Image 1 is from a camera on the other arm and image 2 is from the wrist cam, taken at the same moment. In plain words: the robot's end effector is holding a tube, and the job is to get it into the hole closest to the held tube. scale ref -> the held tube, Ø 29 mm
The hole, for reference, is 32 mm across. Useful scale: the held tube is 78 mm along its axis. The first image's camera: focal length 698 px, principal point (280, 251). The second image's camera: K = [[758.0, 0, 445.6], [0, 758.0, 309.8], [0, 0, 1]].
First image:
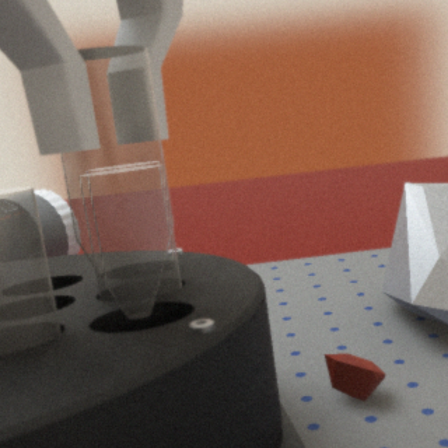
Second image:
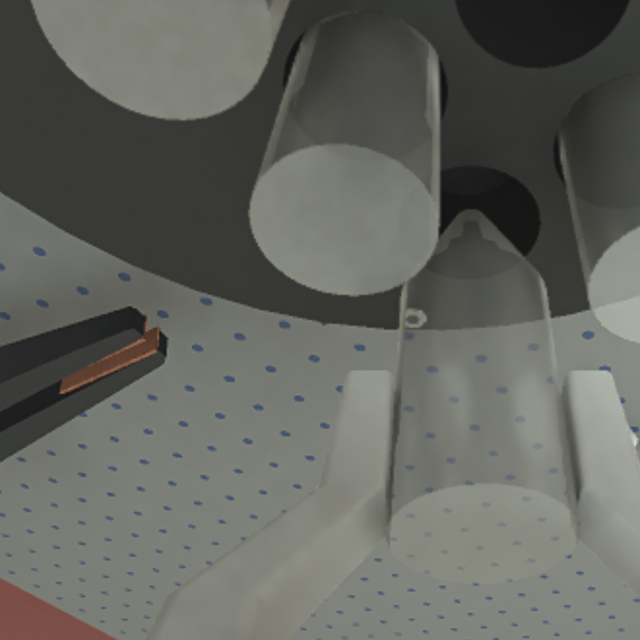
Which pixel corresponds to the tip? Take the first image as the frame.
(139, 315)

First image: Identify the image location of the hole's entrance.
(142, 316)

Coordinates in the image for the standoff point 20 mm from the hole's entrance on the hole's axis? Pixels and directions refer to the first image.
(131, 252)

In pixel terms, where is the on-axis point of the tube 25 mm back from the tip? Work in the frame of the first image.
(126, 235)

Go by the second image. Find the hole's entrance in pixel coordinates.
(469, 226)

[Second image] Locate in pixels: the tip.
(470, 222)

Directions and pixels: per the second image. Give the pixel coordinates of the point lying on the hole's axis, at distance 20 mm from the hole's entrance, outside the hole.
(471, 286)

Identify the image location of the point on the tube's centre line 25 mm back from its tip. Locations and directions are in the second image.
(473, 298)

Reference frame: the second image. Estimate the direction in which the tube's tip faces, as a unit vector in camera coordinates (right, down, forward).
[0.00, -0.69, 0.72]

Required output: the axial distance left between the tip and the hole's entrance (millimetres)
0.2 mm

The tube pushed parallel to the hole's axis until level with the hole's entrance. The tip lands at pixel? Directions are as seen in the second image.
(470, 222)

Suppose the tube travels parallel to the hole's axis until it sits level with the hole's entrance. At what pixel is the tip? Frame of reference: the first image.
(139, 316)

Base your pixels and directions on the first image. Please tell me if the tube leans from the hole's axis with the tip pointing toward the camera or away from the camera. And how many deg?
0°

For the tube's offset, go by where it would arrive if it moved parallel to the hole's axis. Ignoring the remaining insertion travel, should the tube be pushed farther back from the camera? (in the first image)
No.

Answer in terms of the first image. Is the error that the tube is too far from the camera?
Yes

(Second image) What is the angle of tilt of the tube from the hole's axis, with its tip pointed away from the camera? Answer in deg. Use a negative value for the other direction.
0
